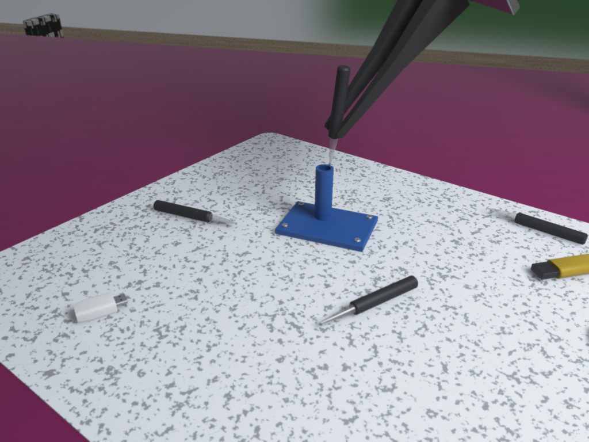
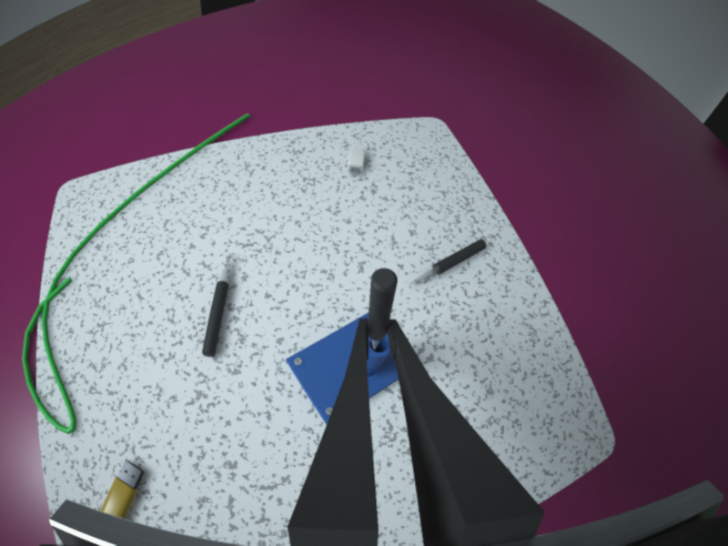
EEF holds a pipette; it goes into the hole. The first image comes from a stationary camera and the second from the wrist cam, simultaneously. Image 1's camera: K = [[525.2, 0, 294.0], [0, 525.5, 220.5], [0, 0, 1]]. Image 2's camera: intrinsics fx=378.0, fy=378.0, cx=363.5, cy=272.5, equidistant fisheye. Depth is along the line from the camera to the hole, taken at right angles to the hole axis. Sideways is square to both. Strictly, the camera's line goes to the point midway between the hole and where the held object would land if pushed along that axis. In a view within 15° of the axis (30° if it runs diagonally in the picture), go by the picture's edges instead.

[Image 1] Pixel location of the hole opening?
(324, 167)

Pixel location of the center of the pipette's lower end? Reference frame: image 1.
(329, 166)

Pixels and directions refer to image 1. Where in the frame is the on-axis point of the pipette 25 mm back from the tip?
(334, 134)

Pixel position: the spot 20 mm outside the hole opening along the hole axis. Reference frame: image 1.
(325, 141)

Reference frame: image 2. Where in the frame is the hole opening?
(378, 344)

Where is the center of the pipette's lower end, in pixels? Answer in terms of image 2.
(374, 348)

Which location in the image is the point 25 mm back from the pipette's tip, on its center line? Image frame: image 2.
(377, 330)

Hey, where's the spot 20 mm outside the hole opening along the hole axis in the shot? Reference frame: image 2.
(386, 329)

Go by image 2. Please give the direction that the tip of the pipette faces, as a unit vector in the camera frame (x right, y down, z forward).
[-0.02, 0.48, 0.88]

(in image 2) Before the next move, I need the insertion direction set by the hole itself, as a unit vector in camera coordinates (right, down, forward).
[-0.13, 0.50, 0.86]

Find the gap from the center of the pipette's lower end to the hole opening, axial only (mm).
2

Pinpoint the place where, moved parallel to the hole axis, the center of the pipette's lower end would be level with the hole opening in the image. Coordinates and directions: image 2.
(374, 349)

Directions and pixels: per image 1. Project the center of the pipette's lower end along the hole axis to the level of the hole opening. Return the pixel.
(329, 168)

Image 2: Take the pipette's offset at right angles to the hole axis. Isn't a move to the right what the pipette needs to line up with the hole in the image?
Yes

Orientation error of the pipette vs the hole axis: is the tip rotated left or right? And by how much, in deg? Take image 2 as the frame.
5.4° right

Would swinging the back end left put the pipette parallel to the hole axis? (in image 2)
No

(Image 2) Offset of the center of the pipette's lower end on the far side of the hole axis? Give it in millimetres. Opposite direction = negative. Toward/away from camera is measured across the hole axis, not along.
-3

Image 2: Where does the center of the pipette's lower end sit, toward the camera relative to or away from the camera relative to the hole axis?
Toward

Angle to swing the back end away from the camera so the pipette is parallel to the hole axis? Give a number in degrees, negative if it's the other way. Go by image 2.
4.1

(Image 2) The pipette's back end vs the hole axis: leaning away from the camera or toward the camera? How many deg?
4.1° toward

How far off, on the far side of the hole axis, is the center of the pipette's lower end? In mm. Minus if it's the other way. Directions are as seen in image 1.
0
